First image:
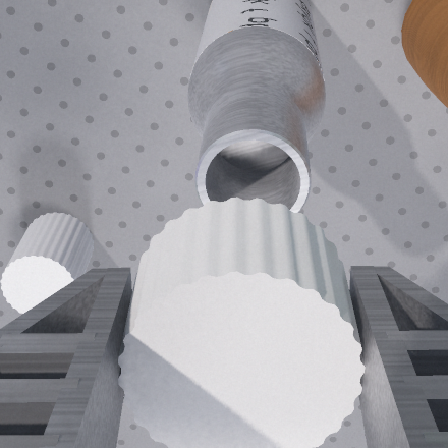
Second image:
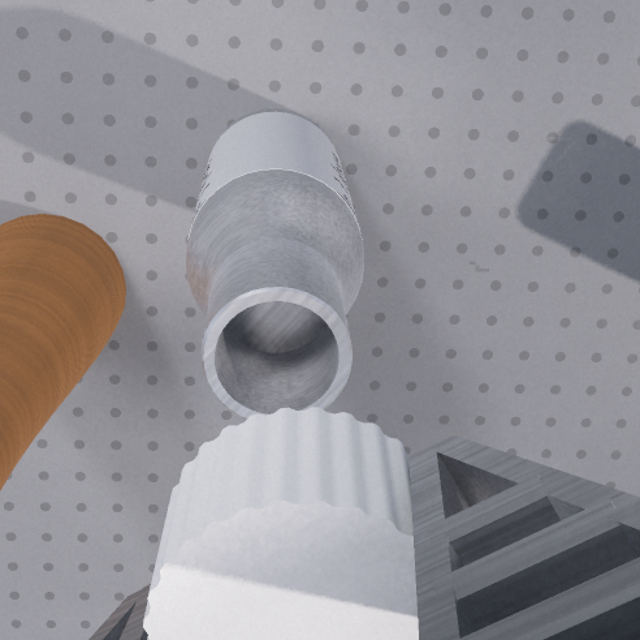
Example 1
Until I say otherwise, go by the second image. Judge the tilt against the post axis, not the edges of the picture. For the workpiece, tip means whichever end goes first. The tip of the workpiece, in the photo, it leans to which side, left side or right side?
right

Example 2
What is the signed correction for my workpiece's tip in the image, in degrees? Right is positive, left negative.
-2°

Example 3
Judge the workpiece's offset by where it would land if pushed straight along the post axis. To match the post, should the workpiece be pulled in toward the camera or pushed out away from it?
Pulled in

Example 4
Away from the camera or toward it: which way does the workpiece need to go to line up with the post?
toward

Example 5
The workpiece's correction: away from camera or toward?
Toward the camera.

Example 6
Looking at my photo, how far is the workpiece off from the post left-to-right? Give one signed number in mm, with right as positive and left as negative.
+2.0 mm

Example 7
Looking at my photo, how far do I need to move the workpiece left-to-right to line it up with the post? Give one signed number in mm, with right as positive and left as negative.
-2.0 mm
